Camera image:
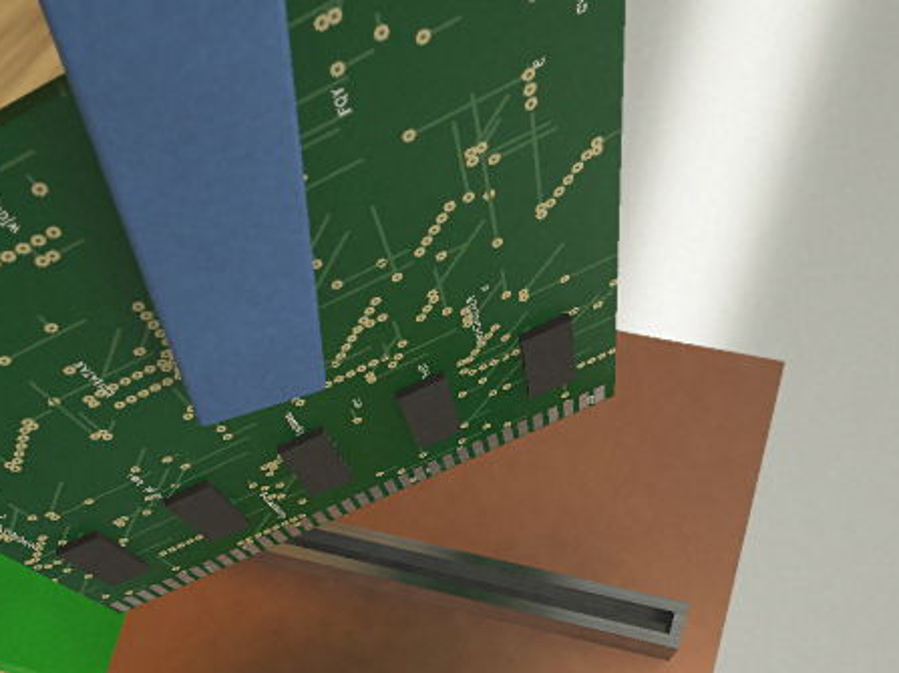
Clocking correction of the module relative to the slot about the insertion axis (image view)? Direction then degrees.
CW 35.2 deg
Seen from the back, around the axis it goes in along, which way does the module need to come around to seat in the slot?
Clockwise
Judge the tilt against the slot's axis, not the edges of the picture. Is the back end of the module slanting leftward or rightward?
It slants leftward.
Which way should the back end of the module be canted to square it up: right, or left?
It should be canted right.
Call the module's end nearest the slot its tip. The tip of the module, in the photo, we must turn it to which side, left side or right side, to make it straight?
left
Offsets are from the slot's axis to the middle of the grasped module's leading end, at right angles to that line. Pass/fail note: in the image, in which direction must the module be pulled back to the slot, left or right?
Right
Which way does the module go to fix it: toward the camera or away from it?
Toward the camera, 5.3 mm.
